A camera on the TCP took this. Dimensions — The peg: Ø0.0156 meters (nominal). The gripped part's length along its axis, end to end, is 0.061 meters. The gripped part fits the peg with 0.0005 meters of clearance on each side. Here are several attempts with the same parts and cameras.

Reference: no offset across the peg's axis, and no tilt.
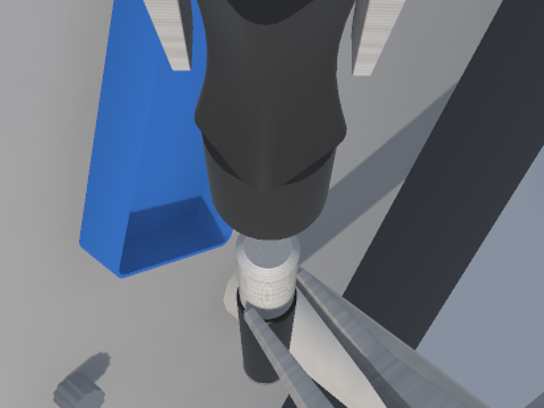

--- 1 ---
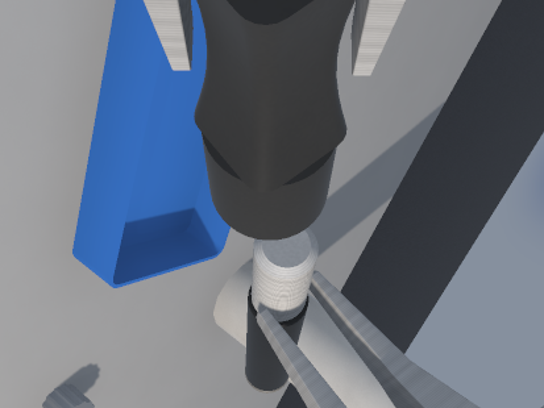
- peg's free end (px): [286, 244]

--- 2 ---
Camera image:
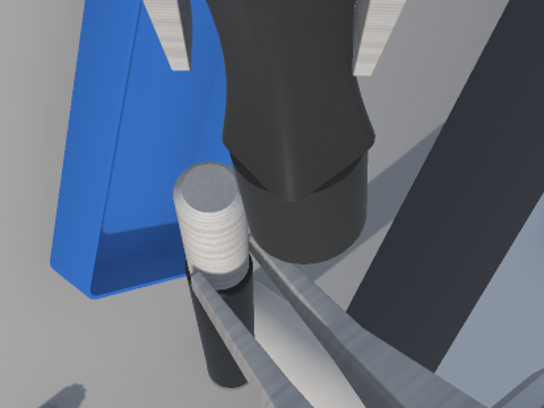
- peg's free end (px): [209, 188]
